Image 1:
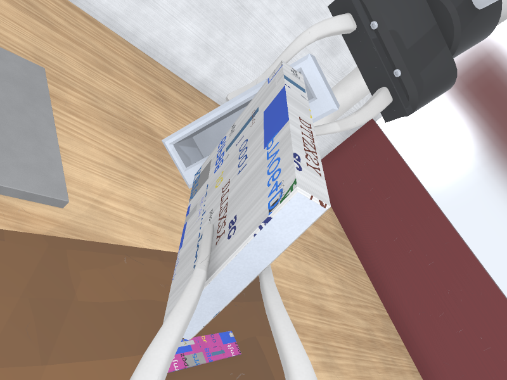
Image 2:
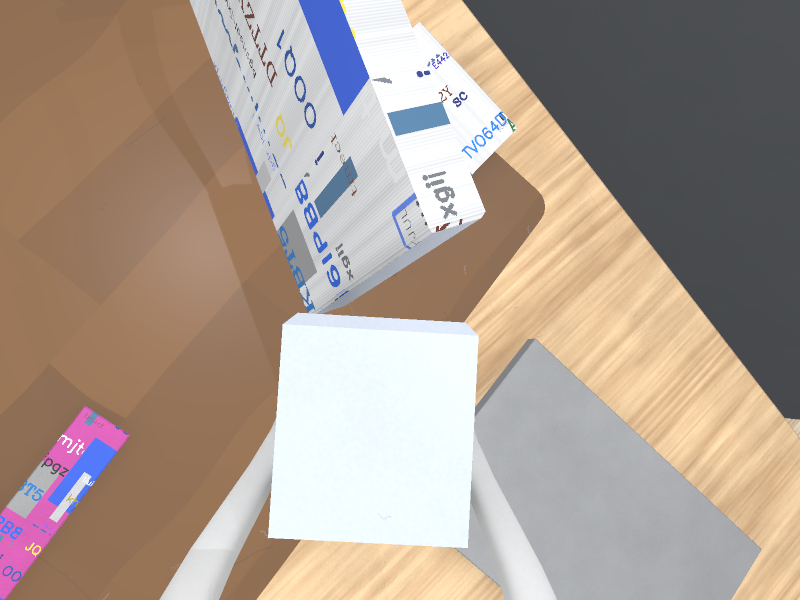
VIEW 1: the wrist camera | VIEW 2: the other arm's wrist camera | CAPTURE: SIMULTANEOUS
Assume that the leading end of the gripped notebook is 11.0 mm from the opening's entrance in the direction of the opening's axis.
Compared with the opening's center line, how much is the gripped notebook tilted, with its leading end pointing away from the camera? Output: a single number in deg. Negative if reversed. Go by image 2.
-1
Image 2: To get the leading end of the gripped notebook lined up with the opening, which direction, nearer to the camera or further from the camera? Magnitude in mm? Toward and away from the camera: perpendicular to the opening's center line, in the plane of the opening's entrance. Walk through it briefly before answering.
Image 2: leading end at (379, 277), opening at (394, 324)
Image 1: leading end at (244, 128), opening at (239, 122)
Let g be the gap along the axis, d the offset away from image 2's camera, and s the offset to the right in image 2
s ≈ -4.2 mm
In image 2 it looks 11.1 mm out along the axis: 1.0 g - 0.02 d = 11.1
In image 1 it looks -1.6 mm out along the axis: 0.27 g + 0.96 d + 0.1 s = -1.6
Solving: g = 11.0 mm, d = -4.3 mm
Answer: 4.3 mm further
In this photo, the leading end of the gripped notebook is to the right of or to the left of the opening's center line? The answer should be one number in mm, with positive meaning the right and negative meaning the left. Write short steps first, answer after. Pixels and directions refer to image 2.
Leading end at (379, 277), opening at (394, 324)
Gap along the axis ≈ 11.0 mm
Pushed straight in, it lands at (376, 323)
Its miss has a component of 17.5 px to the left
Scale that way ≈ 4.15 px/mm
Offset = 17.5 / 4.15 = 4.2 mm
Answer: -4.2
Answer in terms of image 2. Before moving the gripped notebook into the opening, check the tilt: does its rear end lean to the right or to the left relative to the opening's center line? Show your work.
Leading end at (379, 277)
50 mm back along its center line: (305, 86)
If it were straight, that would be at (391, 72)
The difference has a component of 85.3 px to the left
At about 4.12 px/mm, that's 85.3 / 4.12 = 20.7 mm
Its rear end leans asin(20.7 / 50) = 24° that way, so its leading end points to the right
Answer: Left
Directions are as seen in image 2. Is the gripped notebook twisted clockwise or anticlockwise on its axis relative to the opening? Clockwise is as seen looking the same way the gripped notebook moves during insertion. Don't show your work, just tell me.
Anticlockwise
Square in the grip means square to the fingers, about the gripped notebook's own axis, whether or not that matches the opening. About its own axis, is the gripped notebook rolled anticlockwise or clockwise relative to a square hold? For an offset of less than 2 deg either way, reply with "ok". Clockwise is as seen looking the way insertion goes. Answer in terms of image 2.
Clockwise
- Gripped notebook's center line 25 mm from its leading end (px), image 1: (243, 152)
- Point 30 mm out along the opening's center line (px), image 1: (224, 128)
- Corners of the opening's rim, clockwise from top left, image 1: (171, 145), (299, 71), (313, 97), (185, 168)
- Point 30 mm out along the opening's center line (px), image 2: (401, 203)
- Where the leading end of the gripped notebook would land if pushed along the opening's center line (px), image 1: (249, 125)
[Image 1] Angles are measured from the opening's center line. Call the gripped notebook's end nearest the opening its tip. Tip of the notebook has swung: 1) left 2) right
1
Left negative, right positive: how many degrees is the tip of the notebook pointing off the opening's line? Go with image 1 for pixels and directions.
-11°
